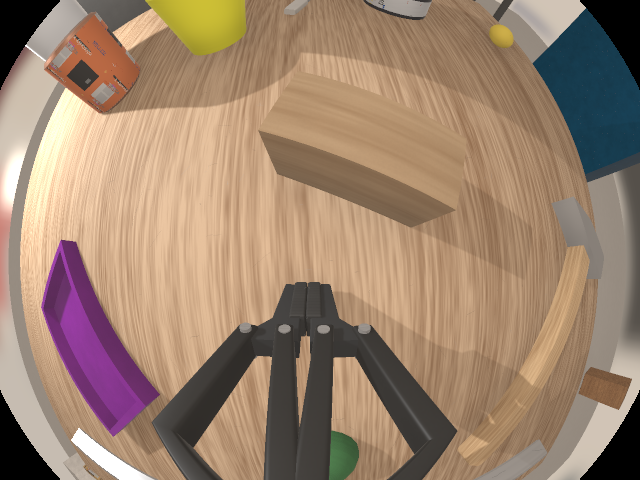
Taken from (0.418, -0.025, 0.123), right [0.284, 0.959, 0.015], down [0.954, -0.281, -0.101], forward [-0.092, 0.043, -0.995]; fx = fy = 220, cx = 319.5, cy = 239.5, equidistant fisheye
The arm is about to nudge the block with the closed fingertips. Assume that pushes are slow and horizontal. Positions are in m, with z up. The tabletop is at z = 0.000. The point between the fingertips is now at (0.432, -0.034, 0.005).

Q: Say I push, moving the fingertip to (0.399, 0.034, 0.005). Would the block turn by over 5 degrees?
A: Yes.
